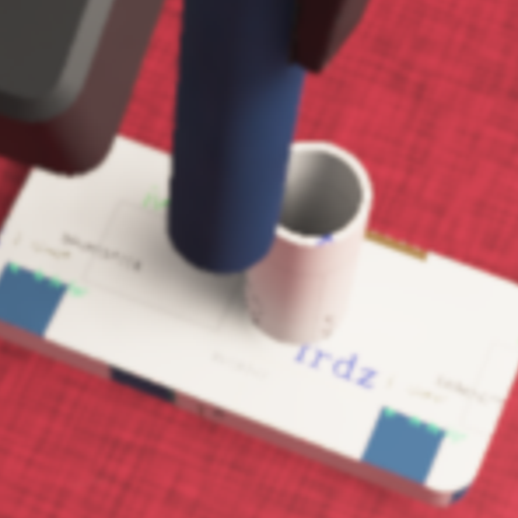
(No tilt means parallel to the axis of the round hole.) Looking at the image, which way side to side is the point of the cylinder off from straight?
Left

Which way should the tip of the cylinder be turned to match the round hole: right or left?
Right

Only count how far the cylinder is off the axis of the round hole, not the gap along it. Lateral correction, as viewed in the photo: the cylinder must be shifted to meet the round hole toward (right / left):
Right

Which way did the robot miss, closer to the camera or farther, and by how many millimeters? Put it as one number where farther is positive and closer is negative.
-27.9 mm

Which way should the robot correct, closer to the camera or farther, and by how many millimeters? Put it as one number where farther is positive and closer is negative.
+27.9 mm

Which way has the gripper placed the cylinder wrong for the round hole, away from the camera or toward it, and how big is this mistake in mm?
Toward the camera, 27.9 mm.
